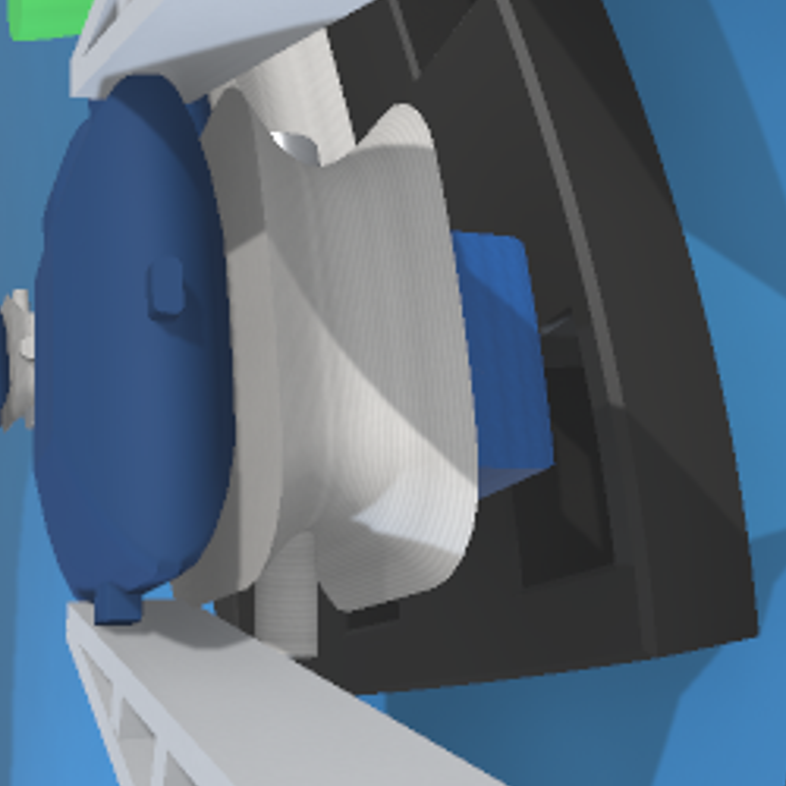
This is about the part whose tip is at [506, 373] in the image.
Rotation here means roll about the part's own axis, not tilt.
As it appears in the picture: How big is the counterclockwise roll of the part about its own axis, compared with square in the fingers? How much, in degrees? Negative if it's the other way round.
19
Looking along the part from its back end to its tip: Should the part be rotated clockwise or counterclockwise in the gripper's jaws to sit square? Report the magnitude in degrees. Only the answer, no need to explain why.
Clockwise, 19°
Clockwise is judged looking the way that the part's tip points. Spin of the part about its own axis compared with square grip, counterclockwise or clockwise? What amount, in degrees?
Counterclockwise, 19°
